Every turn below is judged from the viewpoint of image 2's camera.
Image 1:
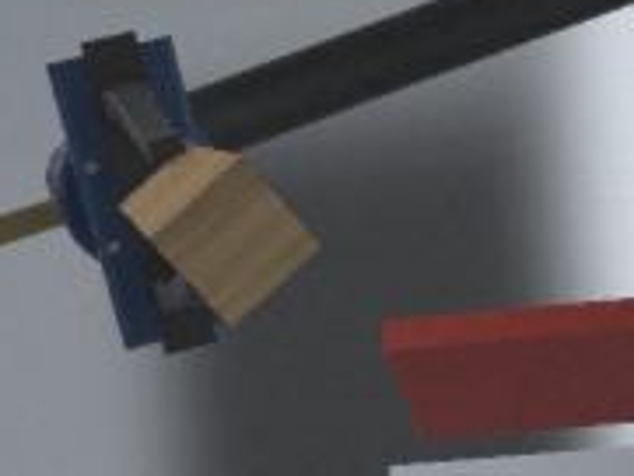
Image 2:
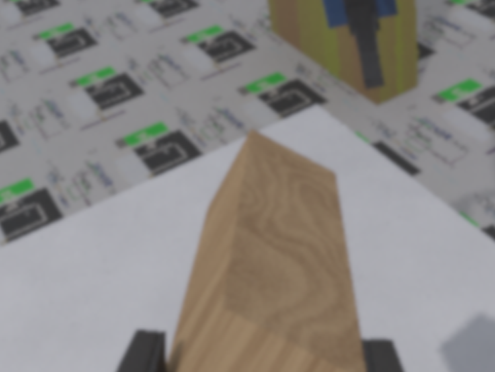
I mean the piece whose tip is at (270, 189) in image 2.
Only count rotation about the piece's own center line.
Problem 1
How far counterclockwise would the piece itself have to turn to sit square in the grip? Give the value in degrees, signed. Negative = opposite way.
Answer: 27
